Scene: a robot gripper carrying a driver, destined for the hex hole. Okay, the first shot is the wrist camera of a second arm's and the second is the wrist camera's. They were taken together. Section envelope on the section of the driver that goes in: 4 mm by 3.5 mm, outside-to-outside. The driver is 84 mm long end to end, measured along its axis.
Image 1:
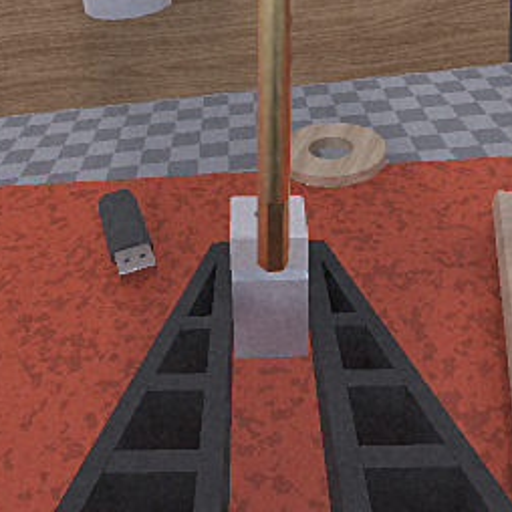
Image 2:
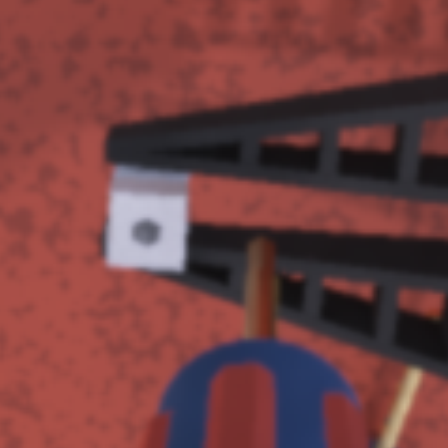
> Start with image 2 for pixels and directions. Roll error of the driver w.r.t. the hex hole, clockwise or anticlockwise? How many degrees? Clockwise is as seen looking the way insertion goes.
Can't tell exactly from this view: probably between 2° anticlockwise and 33° anticlockwise. A closer look or another angle would help.

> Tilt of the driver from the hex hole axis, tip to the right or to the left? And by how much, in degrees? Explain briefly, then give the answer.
Tip at [261, 249]
30 mm back along its center line: [260, 359]
If it were straight, that would be at [269, 366]
The difference has a component of 10.0 px to the left
At about 8.72 px/mm, that's 10.0 / 8.72 = 1.1 mm
Its tail end leans asin(1.1 / 30) = 2° that way, so its tip points to the right
=> 2° right

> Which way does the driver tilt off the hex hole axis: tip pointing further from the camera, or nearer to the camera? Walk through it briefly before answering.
Tip at [261, 249]
30 mm back along its center line: [260, 359]
If it were straight, that would be at [269, 366]
The difference has a component of 6.6 px nearer to the camera
At about 7.55 px/mm, that's 6.6 / 7.55 = 0.9 mm
Its tail end leans asin(0.9 / 30) = 2° that way, so its tip points further from the camera
=> further

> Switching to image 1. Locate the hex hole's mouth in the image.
[267, 214]

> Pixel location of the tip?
[273, 264]

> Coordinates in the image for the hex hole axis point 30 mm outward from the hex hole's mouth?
[263, 27]

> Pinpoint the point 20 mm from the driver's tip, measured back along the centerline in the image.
[274, 120]

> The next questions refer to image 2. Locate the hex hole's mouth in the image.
[146, 232]

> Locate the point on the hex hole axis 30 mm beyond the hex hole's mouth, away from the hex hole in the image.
[132, 344]

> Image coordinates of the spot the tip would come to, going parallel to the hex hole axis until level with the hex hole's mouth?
[260, 238]

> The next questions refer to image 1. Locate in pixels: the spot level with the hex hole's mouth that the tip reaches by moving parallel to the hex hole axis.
[273, 286]

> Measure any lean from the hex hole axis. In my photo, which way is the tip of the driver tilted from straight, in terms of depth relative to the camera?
Toward the camera

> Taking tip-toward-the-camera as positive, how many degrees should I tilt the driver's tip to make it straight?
-2 degrees
